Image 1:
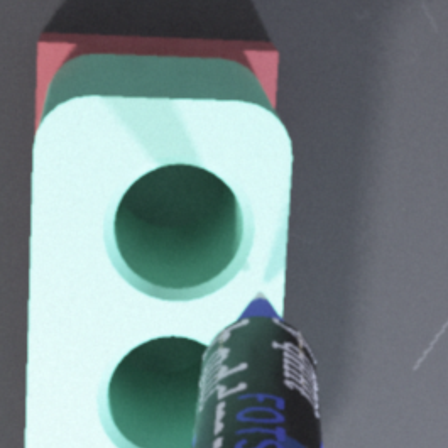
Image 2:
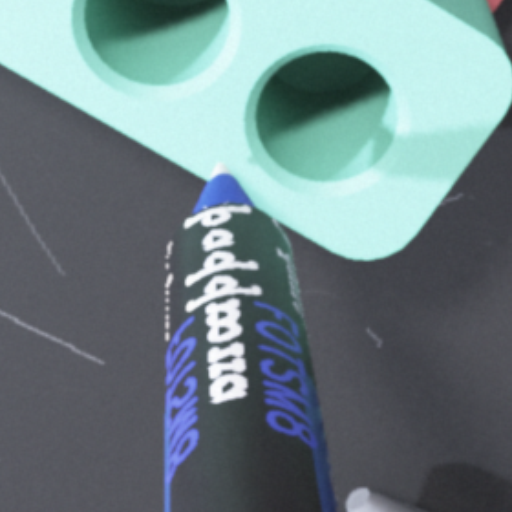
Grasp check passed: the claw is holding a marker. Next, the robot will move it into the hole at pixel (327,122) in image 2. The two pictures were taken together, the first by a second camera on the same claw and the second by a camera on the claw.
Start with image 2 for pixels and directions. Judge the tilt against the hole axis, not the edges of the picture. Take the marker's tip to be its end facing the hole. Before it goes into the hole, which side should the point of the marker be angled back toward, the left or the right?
It should be angled back toward the right.
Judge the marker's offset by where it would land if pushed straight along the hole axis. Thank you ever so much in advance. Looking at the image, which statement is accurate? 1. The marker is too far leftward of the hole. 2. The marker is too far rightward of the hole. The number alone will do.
1
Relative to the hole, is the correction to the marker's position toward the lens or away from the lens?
Toward the lens
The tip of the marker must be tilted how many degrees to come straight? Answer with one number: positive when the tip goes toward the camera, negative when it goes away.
+4.6°
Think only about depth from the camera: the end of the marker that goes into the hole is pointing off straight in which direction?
Away from the camera
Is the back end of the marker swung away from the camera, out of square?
No
